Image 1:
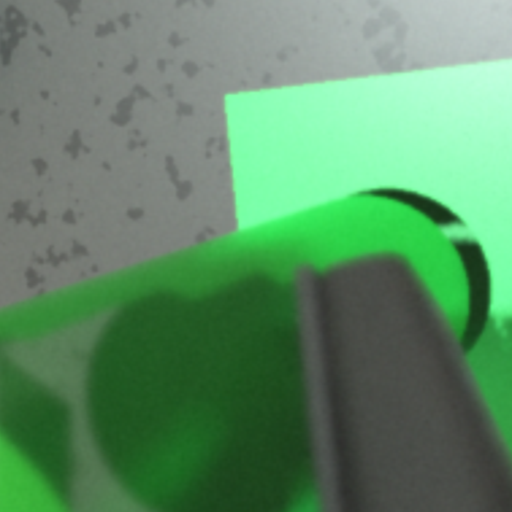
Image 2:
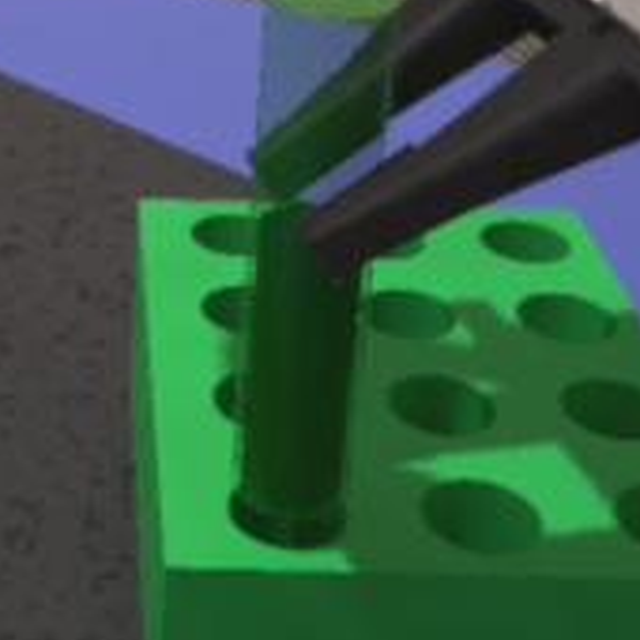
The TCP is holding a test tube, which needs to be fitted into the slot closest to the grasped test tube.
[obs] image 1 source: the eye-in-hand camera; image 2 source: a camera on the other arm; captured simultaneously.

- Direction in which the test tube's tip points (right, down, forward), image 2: [-0.02, 0.94, 0.35]
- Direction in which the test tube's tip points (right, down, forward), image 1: [0.40, -0.09, 0.91]
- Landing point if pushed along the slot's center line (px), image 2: (287, 514)
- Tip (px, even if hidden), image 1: (365, 295)

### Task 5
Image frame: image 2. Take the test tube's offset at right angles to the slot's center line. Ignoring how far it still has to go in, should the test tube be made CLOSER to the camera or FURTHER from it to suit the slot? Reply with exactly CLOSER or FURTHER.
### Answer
FURTHER
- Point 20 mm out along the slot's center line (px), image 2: (294, 418)
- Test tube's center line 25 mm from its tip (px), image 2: (300, 367)
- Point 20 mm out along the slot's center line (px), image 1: (346, 315)
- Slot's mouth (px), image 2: (287, 510)
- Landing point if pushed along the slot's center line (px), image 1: (377, 287)
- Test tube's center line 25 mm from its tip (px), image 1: (307, 335)
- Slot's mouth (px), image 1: (387, 287)
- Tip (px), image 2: (289, 486)
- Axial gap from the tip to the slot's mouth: 6.2 mm
